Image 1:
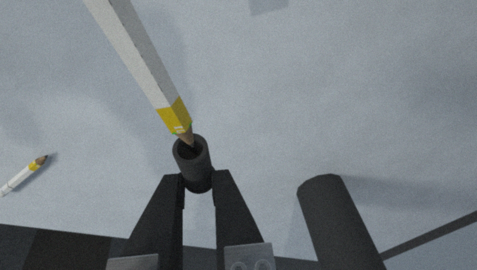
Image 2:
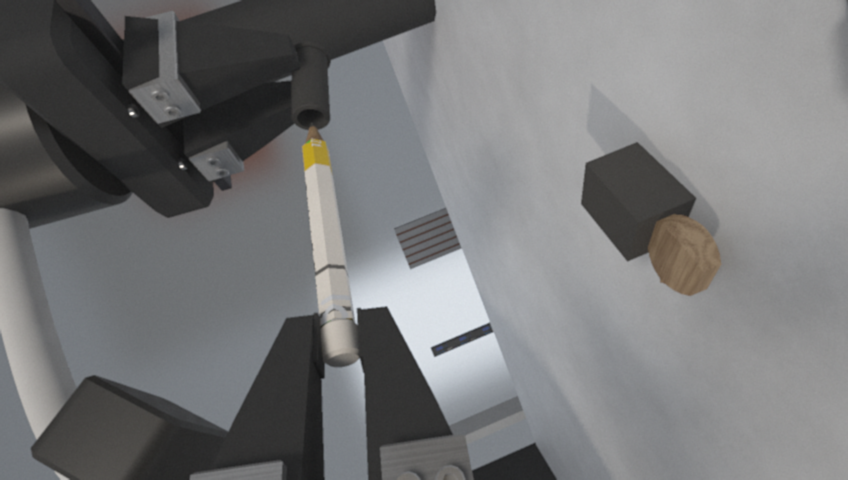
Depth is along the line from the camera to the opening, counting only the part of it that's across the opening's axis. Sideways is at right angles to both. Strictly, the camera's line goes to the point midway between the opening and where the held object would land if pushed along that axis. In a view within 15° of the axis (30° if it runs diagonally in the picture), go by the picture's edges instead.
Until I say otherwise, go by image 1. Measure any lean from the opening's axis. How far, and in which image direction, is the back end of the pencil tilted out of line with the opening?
8.1° to the left

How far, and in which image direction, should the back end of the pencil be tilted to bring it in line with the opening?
8.1° to the right

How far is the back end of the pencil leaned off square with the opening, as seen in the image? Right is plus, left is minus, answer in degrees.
-8.1°

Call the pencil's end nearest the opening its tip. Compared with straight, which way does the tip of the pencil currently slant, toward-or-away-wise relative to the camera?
Toward the camera

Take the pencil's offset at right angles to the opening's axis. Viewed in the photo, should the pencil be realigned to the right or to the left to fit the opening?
Left

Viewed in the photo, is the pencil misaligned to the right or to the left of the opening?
Right

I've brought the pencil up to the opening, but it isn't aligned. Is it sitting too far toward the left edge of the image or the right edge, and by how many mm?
The right edge, 1 mm
